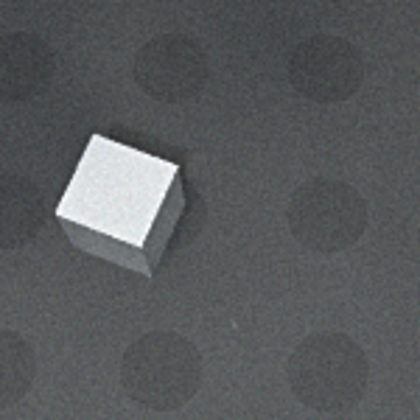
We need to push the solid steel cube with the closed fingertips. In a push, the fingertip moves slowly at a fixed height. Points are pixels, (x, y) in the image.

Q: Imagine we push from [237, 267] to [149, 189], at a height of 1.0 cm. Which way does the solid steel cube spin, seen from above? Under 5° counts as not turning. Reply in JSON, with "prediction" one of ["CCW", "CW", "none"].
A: {"prediction": "CCW"}
